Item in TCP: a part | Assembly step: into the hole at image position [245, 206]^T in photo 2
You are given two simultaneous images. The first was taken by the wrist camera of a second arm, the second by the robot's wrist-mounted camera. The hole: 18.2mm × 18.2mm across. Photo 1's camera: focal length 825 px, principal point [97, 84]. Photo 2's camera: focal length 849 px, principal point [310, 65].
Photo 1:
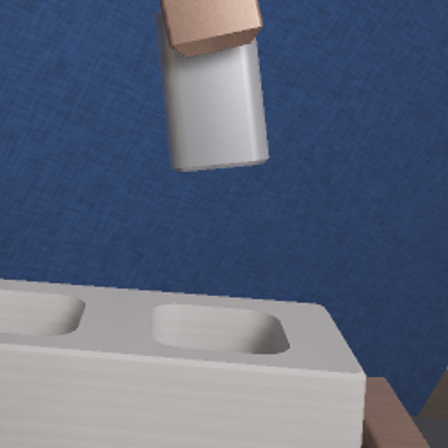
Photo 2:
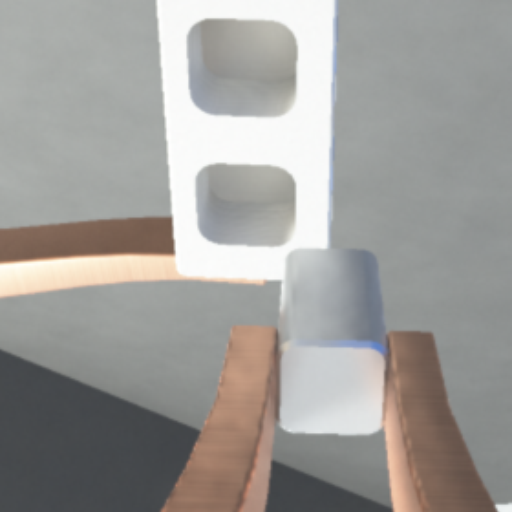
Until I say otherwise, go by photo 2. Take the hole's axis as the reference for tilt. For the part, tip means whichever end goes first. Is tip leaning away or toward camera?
away

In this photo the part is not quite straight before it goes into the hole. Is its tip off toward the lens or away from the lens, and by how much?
Away from the lens, 10°

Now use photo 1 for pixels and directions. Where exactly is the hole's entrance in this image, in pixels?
[217, 327]

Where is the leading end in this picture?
[218, 163]

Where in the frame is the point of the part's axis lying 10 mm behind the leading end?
[211, 99]

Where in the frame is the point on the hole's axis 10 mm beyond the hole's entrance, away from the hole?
[221, 254]

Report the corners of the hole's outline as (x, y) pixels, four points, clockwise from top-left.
[152, 301], [276, 311], [294, 357], [148, 345]

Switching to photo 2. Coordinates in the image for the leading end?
[330, 287]

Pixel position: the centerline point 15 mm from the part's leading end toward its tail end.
[331, 347]

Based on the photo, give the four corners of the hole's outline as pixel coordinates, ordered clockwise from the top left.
[193, 161], [296, 165], [296, 248], [197, 244]

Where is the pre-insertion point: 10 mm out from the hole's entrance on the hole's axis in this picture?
[238, 242]

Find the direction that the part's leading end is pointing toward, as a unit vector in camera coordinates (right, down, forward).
[0.01, -0.31, 0.95]

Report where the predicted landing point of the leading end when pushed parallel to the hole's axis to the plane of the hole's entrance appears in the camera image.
[333, 208]

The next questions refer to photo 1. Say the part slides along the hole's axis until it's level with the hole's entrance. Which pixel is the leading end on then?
[210, 293]
